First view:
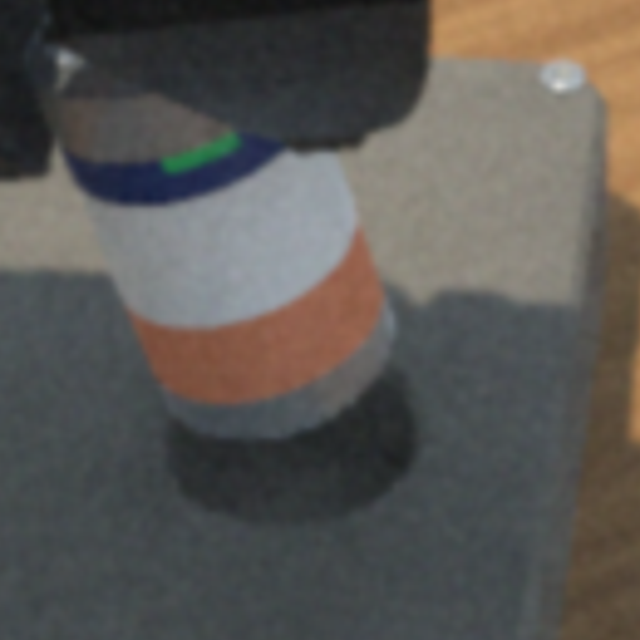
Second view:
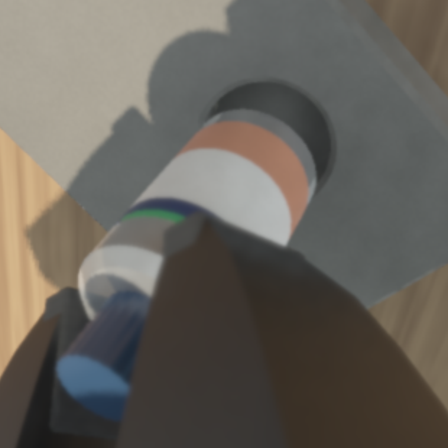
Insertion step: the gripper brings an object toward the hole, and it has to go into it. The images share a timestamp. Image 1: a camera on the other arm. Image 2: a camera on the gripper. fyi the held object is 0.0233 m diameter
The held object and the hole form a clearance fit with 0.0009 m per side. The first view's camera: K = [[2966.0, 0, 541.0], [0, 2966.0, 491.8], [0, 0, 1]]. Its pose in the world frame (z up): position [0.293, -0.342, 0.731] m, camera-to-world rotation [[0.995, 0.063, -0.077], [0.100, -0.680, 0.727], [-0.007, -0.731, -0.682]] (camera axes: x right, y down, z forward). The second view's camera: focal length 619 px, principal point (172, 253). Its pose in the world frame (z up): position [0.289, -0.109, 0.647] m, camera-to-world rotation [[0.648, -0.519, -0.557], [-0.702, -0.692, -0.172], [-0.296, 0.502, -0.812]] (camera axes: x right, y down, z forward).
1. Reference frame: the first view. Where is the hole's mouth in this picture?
(290, 429)
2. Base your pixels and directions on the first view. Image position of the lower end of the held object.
(285, 373)
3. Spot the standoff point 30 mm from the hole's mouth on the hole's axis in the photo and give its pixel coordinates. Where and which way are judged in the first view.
(269, 186)
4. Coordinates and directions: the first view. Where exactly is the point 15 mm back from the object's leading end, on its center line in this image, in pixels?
(238, 252)
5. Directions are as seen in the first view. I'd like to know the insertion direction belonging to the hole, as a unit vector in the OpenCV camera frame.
[0.01, 0.73, 0.68]
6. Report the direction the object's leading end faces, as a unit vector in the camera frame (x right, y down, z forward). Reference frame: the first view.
[0.24, 0.73, 0.64]
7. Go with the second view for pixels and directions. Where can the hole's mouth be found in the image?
(263, 148)
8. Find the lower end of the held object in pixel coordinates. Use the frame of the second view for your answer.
(256, 163)
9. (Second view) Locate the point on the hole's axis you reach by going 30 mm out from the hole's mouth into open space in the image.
(228, 221)
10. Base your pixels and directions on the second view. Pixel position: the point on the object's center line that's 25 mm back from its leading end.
(198, 245)
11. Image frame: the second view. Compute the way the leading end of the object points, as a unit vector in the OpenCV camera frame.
[0.45, -0.60, 0.66]
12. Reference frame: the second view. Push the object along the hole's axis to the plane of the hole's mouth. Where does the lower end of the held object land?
(263, 148)
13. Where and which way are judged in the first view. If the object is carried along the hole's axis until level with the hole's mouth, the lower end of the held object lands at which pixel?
(290, 429)
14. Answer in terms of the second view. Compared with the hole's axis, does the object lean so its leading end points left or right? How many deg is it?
right, 6 degrees
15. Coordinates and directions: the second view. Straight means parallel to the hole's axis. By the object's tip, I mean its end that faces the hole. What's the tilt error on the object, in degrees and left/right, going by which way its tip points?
6° right
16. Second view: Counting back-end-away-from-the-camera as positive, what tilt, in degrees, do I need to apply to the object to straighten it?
-12 degrees
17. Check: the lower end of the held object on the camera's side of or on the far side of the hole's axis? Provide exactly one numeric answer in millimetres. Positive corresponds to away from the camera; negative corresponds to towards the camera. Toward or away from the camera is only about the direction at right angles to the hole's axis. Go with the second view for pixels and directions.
0.0
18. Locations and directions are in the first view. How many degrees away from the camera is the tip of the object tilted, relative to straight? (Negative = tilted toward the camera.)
-4°
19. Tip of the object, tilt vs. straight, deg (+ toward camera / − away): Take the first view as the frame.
4°
